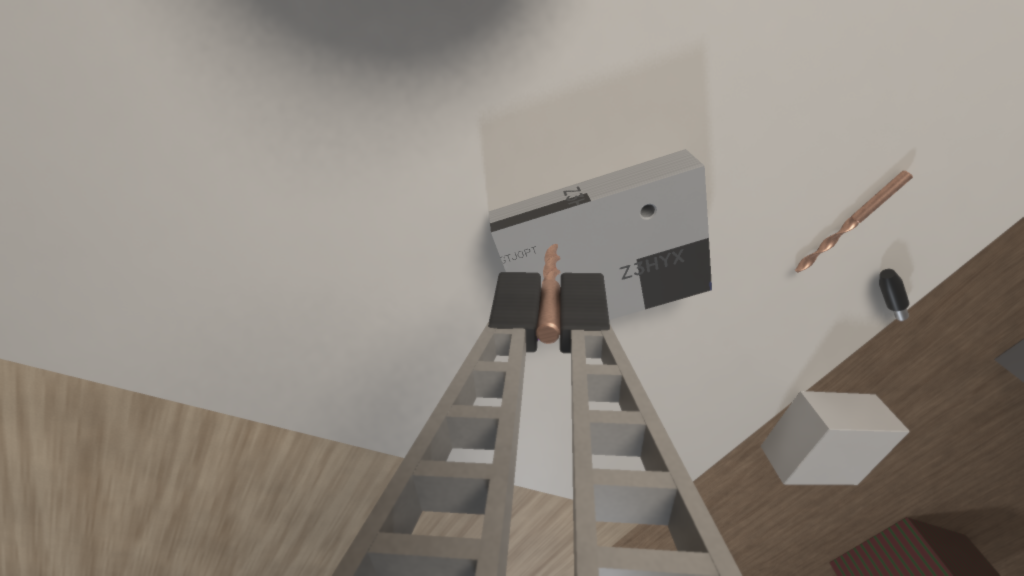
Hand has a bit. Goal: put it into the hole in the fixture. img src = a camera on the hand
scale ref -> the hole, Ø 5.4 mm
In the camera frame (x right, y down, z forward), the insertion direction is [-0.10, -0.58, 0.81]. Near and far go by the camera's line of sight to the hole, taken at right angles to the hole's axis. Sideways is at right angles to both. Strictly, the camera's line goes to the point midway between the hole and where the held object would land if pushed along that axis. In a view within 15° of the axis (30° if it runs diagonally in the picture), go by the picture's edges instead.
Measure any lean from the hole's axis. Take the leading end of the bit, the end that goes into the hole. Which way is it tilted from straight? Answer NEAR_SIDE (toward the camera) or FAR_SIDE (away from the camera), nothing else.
FAR_SIDE
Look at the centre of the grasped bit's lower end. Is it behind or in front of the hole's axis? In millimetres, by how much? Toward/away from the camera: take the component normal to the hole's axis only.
in front, 23.0 mm
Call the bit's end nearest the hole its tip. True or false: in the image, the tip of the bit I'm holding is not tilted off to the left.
True
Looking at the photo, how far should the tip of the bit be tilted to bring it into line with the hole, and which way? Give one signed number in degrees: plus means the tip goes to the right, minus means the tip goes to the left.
-2°
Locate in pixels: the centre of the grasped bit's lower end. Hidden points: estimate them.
(553, 250)
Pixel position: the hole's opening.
(648, 211)
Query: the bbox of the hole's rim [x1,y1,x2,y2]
[640, 205, 655, 218]
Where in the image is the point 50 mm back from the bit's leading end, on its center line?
(548, 322)
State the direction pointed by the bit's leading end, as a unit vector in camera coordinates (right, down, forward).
[0.09, -0.37, 0.93]
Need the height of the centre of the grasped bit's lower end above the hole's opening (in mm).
29.5 mm
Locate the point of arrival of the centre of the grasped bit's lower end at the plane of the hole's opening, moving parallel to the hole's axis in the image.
(539, 207)
